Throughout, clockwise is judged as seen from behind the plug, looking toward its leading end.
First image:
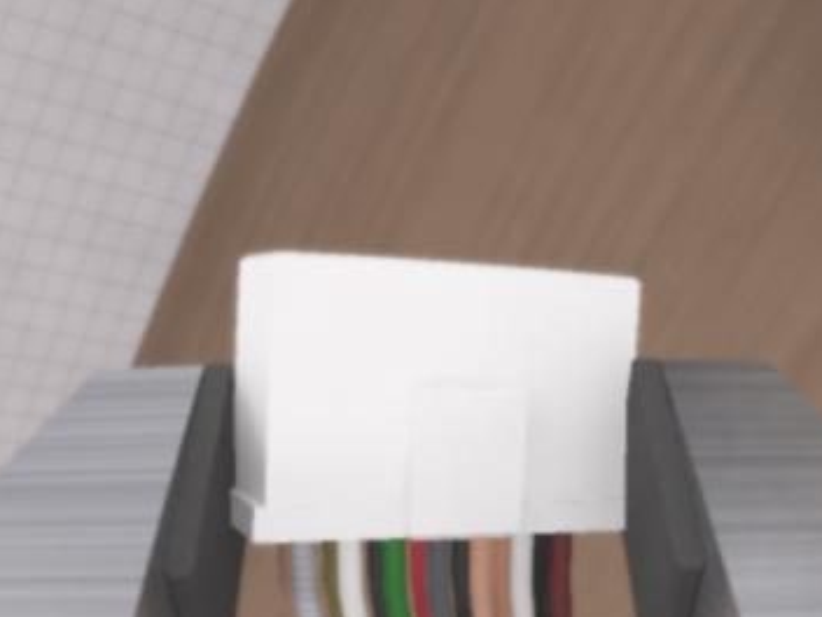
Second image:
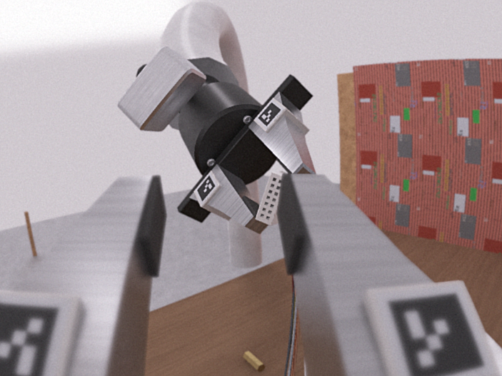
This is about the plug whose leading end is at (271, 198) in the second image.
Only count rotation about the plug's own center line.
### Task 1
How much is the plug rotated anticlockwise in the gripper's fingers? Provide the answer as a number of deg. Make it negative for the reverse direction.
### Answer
-22.8

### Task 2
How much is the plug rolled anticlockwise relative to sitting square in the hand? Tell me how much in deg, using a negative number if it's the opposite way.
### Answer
-22.8
